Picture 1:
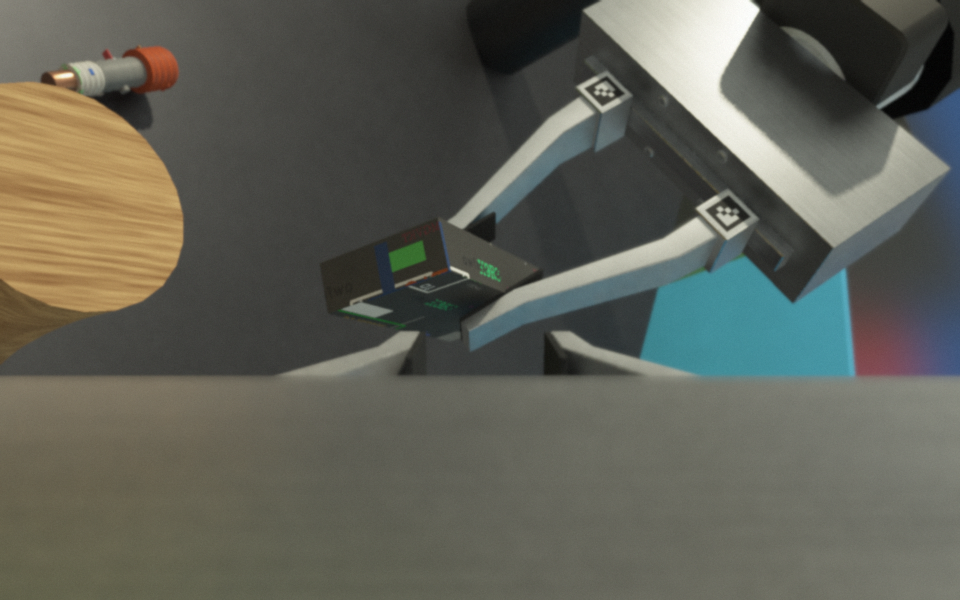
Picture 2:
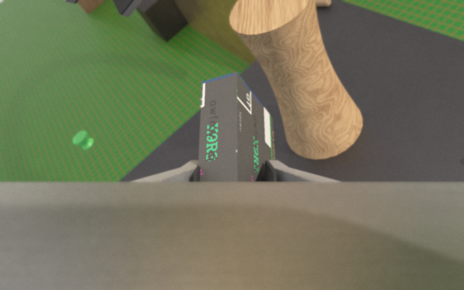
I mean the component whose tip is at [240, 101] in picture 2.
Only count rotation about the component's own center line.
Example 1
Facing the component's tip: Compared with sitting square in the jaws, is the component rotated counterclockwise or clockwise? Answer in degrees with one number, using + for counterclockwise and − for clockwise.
-26
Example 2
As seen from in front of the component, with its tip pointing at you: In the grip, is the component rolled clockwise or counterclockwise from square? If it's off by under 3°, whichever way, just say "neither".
Clockwise
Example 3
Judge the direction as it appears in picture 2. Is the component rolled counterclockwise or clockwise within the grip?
Counterclockwise
